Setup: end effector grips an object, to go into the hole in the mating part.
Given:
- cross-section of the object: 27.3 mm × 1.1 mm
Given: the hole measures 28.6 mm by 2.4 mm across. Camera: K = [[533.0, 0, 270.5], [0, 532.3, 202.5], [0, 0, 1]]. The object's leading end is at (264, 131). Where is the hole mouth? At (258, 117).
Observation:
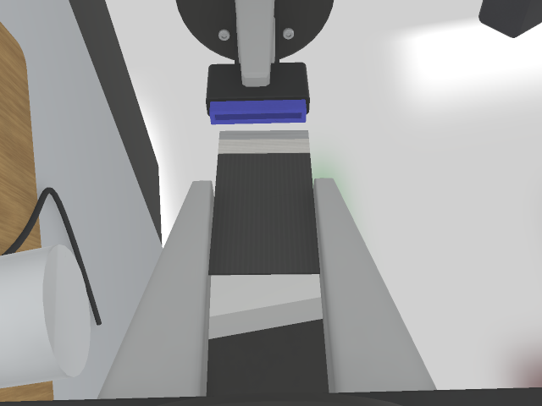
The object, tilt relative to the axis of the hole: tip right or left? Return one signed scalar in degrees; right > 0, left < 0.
0.9

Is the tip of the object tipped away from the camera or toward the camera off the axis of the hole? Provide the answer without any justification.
away

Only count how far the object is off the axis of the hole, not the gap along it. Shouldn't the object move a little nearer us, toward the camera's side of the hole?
No
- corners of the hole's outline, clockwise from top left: (214, 115), (301, 113), (301, 118), (215, 120)
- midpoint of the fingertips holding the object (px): (263, 187)
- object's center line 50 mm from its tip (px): (264, 265)
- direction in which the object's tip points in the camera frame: [-0.01, -0.75, 0.66]
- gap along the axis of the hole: 13 mm
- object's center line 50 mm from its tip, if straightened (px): (267, 269)
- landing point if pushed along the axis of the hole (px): (263, 104)
